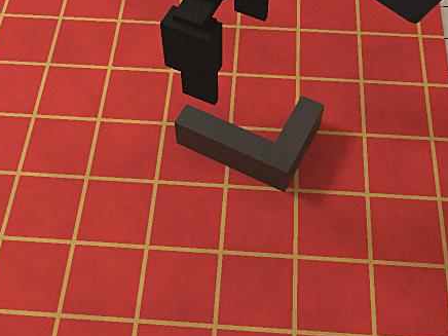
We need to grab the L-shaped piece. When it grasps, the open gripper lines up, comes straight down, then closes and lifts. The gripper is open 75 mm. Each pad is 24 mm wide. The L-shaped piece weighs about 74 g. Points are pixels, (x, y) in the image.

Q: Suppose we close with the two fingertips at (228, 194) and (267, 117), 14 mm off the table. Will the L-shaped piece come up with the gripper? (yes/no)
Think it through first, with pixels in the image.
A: Way in: clear.
The fingers overlap it by 16 mm from their tips.
Width at the pads: 20 mm
Once gripped, the pads press on it head-on.
Weight: about 74 g
Center of mass: (256, 143), 11 mm horizontally from the middle of where it's gripped
The pads can hold that.
Answer: yes
